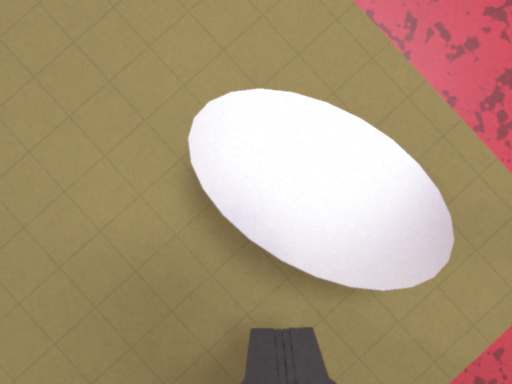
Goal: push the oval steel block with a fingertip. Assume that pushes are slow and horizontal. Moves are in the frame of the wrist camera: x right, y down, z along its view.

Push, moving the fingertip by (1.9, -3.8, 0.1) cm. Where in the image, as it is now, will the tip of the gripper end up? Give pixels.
(332, 239)

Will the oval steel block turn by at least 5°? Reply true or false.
true

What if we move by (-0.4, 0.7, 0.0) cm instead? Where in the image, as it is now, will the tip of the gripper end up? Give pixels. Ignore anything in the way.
(269, 364)

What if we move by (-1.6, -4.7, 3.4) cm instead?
(240, 211)

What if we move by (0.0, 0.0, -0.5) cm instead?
(282, 349)

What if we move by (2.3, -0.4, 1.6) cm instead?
(335, 319)

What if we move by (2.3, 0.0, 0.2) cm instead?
(343, 342)
